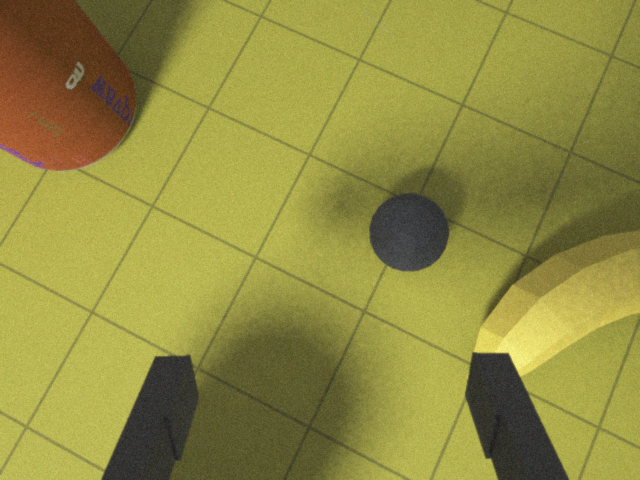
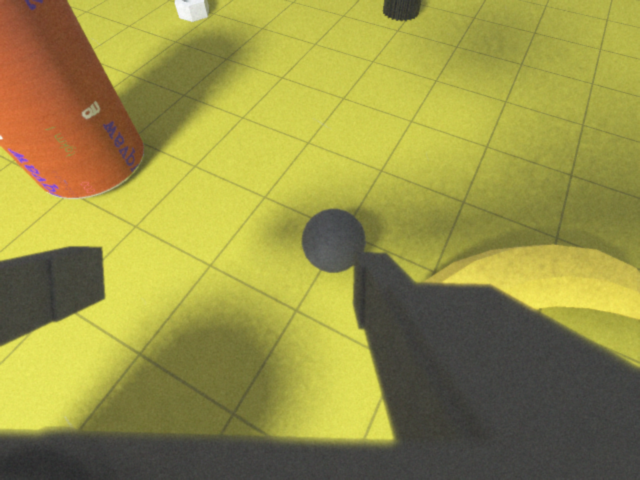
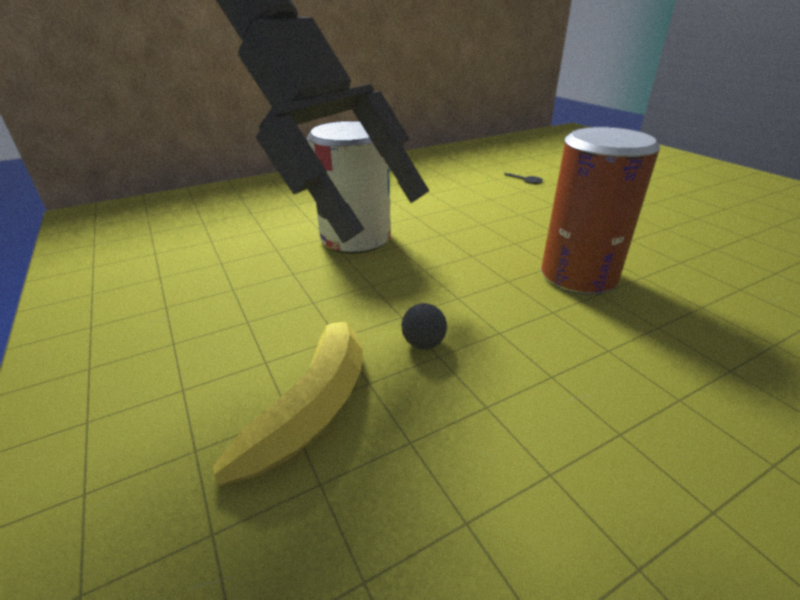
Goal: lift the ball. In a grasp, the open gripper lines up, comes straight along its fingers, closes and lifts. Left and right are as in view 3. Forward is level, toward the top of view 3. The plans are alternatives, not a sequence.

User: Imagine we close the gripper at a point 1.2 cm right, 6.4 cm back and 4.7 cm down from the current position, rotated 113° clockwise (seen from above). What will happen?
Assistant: It slips out of the fingers as they lift.

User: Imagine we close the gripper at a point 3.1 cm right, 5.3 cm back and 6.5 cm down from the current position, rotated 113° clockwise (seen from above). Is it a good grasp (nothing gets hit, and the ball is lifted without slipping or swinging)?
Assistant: Yes.

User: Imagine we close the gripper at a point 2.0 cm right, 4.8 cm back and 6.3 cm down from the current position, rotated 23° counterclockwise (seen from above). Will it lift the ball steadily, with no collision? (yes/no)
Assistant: yes

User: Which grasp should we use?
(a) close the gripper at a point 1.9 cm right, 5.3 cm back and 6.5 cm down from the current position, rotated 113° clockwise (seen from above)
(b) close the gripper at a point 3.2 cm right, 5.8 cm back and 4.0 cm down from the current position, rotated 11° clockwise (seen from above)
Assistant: (a)

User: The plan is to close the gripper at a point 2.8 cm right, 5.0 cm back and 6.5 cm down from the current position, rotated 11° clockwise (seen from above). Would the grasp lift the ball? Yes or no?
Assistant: Yes

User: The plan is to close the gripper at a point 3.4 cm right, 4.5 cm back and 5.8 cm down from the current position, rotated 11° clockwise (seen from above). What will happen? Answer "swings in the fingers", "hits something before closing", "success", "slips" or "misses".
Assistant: success

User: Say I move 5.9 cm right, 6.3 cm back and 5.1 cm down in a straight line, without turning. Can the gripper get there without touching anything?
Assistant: Yes.

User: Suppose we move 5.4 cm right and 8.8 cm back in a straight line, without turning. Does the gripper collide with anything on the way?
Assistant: No.
